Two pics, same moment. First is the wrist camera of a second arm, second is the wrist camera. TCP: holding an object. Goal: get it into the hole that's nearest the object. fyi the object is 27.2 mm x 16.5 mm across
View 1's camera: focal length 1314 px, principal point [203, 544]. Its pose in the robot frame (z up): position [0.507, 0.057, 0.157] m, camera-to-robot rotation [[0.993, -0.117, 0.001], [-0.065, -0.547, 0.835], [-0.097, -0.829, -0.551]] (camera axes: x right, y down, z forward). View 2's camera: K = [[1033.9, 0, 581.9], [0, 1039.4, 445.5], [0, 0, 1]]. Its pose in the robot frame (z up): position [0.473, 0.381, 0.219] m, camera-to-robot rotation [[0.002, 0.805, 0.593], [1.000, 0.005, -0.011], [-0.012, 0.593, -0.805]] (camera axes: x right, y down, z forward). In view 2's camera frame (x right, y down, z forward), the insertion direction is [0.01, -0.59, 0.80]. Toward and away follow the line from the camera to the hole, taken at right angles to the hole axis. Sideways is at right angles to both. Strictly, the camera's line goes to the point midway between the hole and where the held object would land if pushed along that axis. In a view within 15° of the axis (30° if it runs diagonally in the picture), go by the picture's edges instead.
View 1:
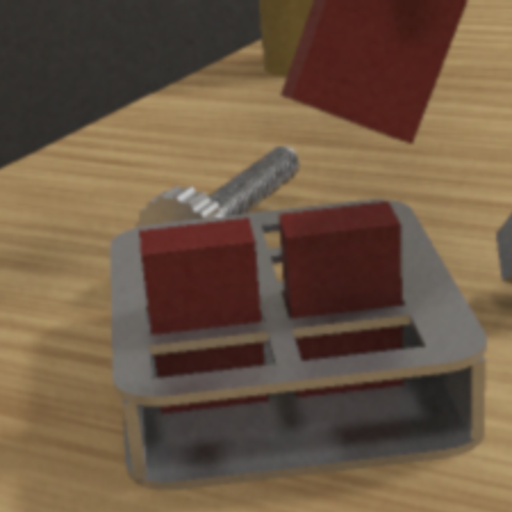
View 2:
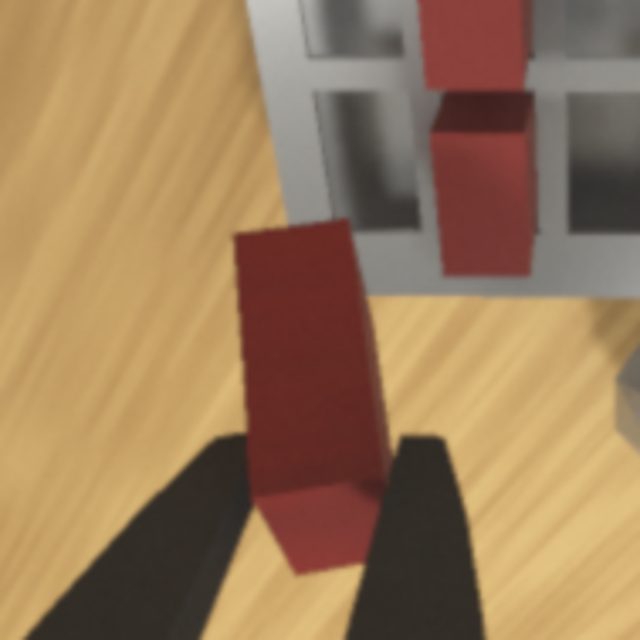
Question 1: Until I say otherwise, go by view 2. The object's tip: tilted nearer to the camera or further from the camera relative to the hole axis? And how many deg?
17° nearer

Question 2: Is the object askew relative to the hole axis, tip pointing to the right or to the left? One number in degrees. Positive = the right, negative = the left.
-24

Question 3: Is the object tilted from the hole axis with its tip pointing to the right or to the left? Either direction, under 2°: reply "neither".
left

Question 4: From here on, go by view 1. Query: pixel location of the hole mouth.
[357, 337]

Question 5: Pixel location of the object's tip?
[345, 119]

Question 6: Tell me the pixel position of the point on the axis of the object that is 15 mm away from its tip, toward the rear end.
[371, 48]

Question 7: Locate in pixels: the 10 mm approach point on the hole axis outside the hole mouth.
[355, 297]

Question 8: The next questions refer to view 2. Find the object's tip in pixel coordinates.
[309, 282]

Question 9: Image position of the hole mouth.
[369, 165]

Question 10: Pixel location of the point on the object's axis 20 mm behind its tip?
[321, 391]

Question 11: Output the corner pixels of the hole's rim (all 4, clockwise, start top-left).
[312, 90], [408, 90], [422, 233], [334, 233]

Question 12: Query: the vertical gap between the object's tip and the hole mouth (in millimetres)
50.6

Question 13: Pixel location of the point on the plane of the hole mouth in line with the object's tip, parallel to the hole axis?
[367, 160]

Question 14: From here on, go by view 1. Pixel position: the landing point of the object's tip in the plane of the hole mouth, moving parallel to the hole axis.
[353, 338]

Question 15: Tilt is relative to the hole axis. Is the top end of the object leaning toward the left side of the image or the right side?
Right side

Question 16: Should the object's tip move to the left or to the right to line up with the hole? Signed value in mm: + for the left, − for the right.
-0.9

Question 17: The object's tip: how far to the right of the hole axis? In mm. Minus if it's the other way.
-0.9
